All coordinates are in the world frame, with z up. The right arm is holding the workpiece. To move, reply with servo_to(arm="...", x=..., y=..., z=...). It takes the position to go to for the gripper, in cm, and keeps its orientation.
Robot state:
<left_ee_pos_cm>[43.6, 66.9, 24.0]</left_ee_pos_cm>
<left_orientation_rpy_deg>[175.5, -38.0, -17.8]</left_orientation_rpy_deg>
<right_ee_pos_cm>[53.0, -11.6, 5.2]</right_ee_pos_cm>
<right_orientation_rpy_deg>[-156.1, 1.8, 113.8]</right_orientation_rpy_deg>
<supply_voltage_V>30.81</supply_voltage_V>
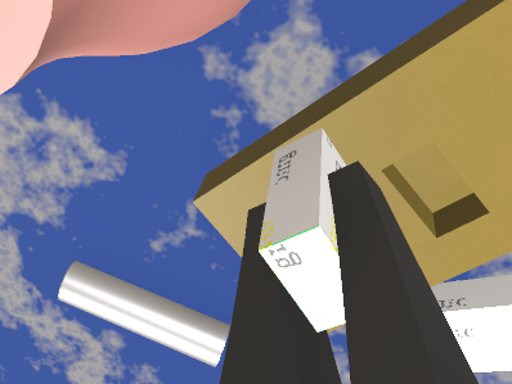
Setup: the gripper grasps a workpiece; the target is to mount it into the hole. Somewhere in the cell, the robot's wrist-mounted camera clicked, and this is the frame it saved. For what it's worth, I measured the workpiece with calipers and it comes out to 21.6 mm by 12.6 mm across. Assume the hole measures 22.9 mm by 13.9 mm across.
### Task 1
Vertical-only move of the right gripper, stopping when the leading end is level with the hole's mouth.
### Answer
servo_to(arm="right", x=53.0, y=-11.6, z=4.5)
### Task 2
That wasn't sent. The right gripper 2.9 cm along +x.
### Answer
servo_to(arm="right", x=55.9, y=-11.6, z=5.2)
